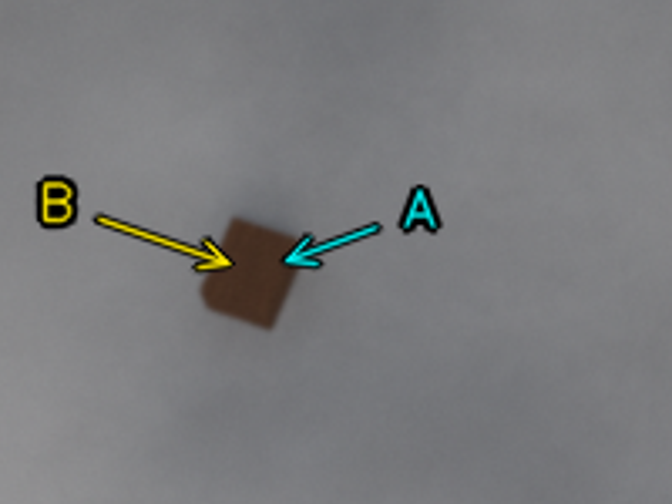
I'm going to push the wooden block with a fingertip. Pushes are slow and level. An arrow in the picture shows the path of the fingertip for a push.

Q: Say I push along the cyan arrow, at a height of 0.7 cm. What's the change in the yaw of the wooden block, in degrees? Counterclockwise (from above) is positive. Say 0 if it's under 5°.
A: 16
